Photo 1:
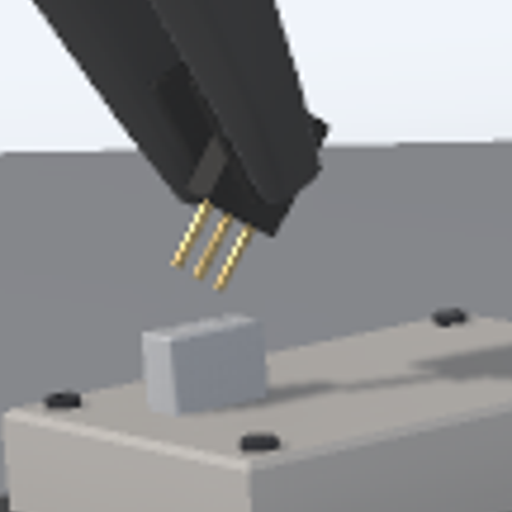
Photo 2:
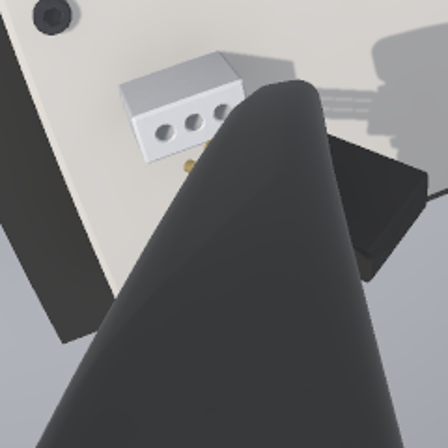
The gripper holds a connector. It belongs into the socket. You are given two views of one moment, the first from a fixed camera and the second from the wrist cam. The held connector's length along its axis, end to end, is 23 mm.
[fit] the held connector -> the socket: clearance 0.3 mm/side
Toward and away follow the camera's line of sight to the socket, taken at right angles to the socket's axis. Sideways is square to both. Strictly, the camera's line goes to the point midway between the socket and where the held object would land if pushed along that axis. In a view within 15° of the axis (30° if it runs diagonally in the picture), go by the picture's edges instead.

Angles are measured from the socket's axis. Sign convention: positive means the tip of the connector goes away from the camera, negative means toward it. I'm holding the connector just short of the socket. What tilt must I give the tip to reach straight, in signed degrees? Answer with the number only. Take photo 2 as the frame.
17.8

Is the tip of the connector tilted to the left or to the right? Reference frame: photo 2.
The tip is tilted to the left.

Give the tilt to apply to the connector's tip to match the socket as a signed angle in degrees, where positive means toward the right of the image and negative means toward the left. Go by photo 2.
+29.6°

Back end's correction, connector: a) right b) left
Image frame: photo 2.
b
